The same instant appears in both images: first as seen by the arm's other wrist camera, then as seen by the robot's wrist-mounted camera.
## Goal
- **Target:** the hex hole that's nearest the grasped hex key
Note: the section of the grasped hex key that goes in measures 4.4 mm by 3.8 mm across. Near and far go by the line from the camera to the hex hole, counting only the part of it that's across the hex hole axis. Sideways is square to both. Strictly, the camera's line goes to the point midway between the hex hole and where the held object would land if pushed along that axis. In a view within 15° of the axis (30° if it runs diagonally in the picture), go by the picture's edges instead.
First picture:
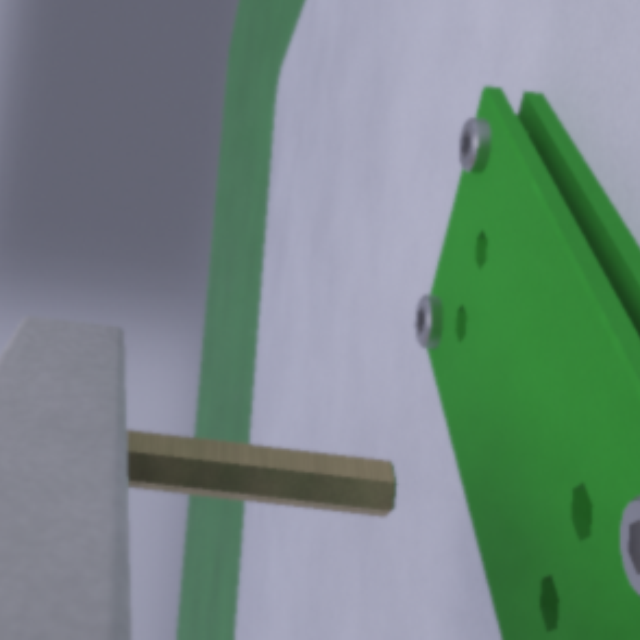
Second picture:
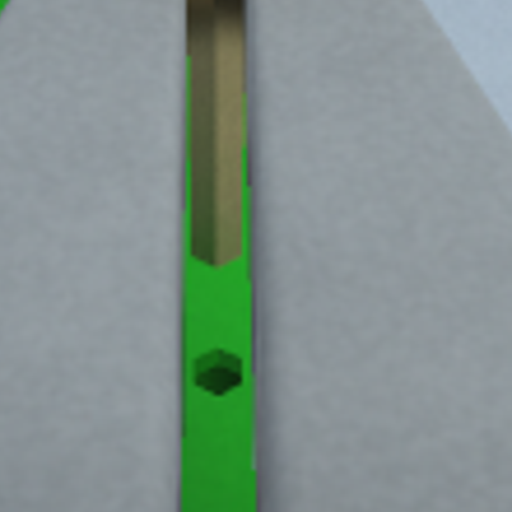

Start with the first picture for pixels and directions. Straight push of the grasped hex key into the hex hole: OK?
Yes. It's lined up and straight, so push it straight in.
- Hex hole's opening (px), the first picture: x=581, y=511
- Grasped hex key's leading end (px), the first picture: x=391, y=489
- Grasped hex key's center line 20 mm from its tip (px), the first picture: x=149, y=460
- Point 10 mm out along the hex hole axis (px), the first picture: x=462, y=497
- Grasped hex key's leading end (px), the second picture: x=216, y=246
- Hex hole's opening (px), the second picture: x=217, y=371
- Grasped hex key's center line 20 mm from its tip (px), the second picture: x=215, y=60
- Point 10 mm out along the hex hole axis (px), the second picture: x=217, y=295
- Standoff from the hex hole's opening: 16.0 mm
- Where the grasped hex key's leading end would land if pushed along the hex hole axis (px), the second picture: x=217, y=371
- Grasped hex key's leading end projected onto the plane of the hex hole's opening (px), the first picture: x=581, y=511
